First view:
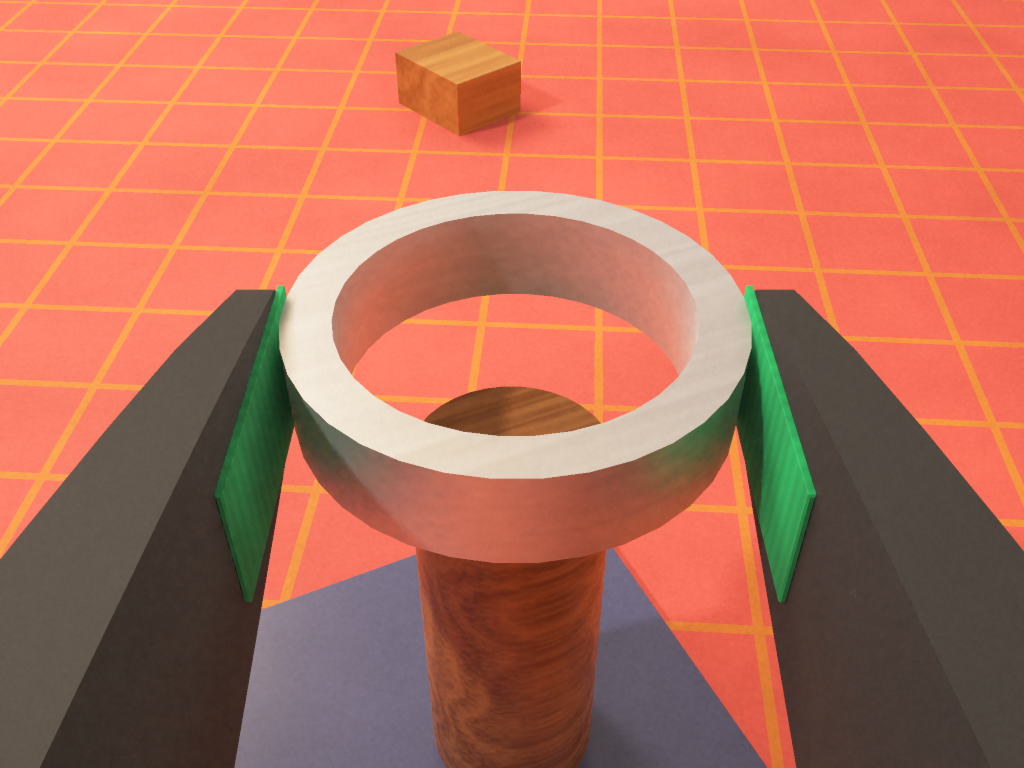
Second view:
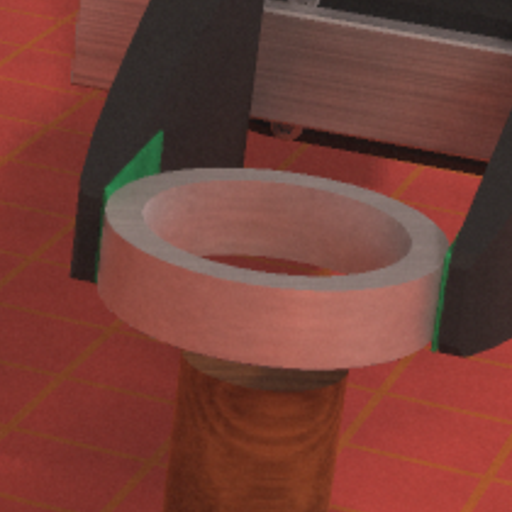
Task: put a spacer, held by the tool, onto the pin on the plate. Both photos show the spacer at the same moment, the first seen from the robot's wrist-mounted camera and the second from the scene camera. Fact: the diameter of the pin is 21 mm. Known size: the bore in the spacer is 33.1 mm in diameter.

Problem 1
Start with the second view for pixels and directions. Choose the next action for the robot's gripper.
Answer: It's lined up and straight, so guide it straight on.
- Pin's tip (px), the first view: [510, 454]
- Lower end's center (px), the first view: [515, 393]
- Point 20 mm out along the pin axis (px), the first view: [510, 293]
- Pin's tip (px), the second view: [265, 357]
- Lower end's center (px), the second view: [267, 303]
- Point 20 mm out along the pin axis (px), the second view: [284, 206]
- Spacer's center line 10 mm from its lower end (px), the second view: [276, 227]
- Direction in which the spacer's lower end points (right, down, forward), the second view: [-0.09, 0.93, 0.35]
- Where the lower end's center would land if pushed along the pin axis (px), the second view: [260, 358]
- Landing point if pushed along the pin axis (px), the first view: [515, 448]
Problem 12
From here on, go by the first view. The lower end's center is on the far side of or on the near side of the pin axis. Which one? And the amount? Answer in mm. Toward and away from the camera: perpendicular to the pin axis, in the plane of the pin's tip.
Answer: 0.8 mm to the far side
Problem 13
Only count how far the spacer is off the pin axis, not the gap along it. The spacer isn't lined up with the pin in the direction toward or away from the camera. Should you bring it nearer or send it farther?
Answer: Nearer
